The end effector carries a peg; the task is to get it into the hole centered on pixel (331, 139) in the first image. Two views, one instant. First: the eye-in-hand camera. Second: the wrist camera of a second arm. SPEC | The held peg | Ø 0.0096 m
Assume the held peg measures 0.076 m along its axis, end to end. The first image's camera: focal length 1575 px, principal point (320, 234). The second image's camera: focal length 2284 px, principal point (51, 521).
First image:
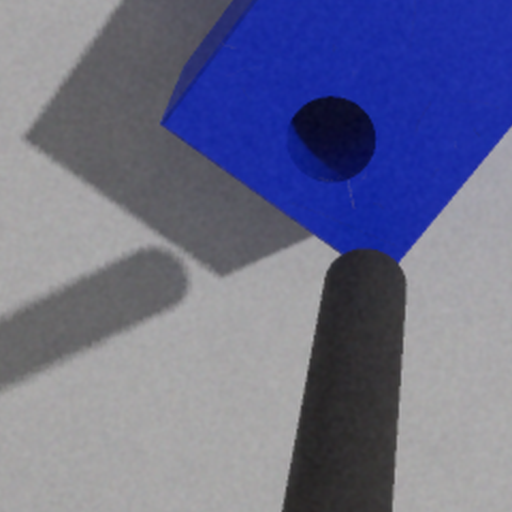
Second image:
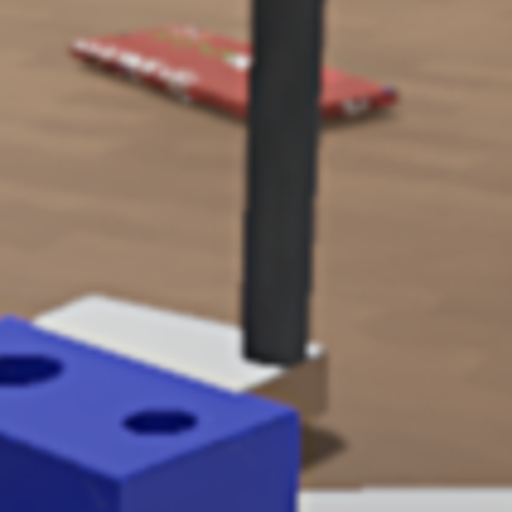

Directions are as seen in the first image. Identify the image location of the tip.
(365, 286)
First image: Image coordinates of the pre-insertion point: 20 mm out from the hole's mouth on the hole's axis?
(330, 192)
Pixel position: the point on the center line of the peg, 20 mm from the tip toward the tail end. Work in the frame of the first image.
(355, 366)
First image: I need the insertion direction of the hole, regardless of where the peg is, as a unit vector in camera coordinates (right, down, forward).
[0.01, -0.33, 0.94]
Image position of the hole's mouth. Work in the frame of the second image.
(160, 422)
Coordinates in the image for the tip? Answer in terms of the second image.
(273, 354)
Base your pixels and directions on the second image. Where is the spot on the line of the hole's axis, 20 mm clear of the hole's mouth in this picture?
(155, 282)
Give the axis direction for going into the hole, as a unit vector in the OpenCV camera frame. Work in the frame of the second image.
[0.05, 0.91, 0.40]
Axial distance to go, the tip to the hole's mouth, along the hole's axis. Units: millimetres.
8.7 mm
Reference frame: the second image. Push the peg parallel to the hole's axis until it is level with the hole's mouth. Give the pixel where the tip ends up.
(274, 414)
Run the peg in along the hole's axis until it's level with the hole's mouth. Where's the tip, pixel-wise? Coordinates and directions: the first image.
(364, 260)
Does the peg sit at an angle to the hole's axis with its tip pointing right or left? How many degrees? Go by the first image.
4° right
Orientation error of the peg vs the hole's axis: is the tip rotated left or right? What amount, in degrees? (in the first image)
4° right
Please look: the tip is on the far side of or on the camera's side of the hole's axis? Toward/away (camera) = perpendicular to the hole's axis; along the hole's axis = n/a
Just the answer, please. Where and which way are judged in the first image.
far side
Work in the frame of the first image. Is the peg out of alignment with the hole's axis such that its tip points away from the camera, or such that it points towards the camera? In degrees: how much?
3° towards
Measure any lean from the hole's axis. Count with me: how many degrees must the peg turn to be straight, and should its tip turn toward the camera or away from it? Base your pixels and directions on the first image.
3 degrees, away from the camera.
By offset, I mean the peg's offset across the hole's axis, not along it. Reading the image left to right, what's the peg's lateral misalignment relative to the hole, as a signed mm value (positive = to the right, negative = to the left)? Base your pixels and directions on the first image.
+3.8 mm
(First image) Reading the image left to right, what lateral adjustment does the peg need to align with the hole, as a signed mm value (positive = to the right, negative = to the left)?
-3.8 mm
